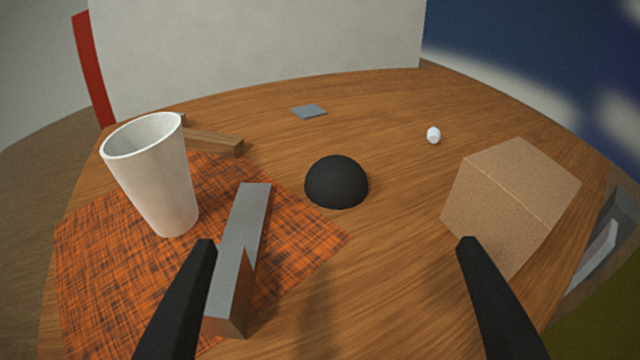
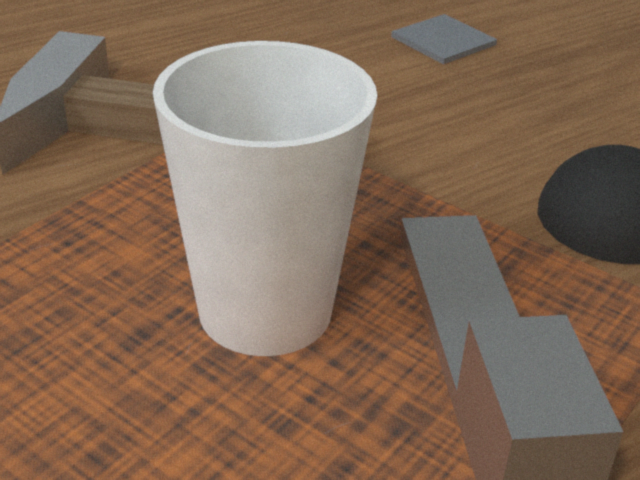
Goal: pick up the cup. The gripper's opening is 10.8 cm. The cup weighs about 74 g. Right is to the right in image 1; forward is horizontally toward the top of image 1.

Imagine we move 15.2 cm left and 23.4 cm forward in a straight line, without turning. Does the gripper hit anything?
Yes.
